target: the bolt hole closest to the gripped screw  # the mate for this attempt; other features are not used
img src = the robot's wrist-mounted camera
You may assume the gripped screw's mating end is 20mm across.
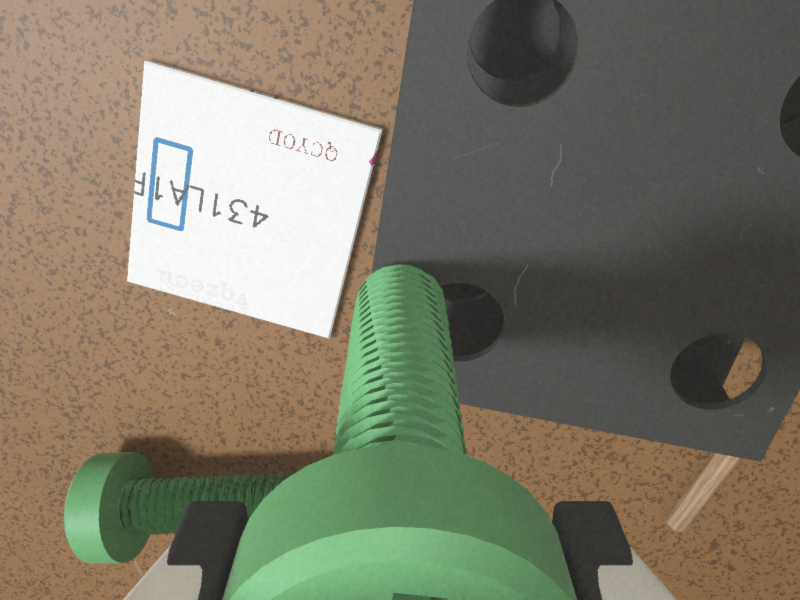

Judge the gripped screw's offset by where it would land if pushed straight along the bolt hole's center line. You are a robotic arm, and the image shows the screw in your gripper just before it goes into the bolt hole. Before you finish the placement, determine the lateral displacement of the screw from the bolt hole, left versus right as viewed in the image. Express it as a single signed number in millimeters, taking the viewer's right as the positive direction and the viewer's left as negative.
-13.6 mm

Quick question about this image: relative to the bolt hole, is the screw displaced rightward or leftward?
It's displaced leftward.

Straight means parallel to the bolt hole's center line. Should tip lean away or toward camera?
toward

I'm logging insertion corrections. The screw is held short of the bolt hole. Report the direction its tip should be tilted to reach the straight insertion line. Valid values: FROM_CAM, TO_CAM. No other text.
TO_CAM

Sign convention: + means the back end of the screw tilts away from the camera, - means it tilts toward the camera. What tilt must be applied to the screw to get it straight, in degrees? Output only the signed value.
+3.6

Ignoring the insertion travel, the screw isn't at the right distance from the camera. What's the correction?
Move it farther from the camera.

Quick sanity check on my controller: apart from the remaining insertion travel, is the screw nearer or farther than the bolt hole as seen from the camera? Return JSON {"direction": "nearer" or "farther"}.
{"direction": "nearer"}

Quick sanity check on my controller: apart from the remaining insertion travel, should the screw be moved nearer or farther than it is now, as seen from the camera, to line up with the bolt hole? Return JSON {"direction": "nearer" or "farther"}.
{"direction": "farther"}

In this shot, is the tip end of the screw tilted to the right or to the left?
It's tilted to the left.

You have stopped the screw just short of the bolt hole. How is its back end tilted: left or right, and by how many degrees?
Right, 5.5°

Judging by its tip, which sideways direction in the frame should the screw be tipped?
Right
